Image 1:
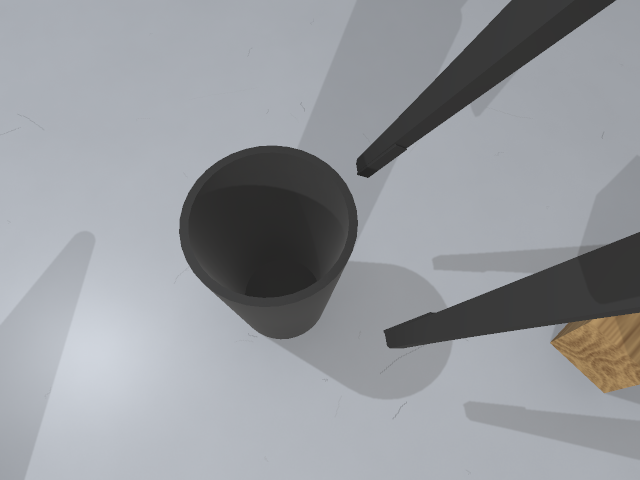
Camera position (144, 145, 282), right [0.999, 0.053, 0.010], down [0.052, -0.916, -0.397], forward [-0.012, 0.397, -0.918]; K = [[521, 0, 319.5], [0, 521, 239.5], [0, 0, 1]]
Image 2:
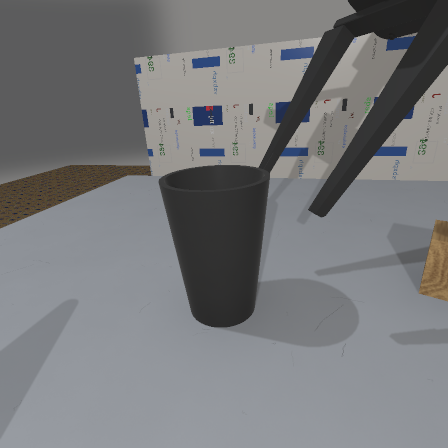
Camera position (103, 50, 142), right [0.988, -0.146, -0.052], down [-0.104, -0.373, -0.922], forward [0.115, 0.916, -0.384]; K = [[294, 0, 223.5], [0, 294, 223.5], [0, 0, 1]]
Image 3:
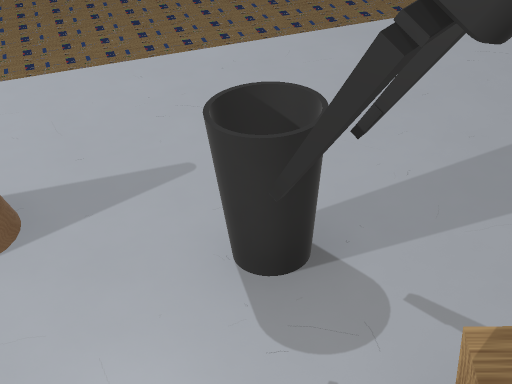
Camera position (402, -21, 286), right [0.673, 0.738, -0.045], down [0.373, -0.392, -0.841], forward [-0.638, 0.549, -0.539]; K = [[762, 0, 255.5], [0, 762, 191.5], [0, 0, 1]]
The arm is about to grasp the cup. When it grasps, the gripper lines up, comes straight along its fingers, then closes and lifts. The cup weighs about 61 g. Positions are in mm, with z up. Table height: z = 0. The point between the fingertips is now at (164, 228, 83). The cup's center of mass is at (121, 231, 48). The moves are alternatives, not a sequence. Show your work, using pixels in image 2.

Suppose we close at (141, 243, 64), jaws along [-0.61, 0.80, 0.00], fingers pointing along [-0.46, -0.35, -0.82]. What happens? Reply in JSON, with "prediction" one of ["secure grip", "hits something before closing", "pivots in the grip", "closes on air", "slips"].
Open fingertips: (210, 208) and (284, 229)
Their height above the table: 64 mm
Way in: clear.
The fingers overlap it by 21 mm from their tips.
They meet a corner or a slope.
That's too steep for friction to hold.
Answer: {"prediction": "slips"}

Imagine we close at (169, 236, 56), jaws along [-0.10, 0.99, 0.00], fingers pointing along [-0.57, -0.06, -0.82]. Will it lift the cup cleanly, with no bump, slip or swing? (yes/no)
Open fingertips: (265, 211) and (307, 248)
Their height above the table: 56 mm
Way in: clear.
Between the pads: nothing. They close 17 mm to the side of it.
Answer: no
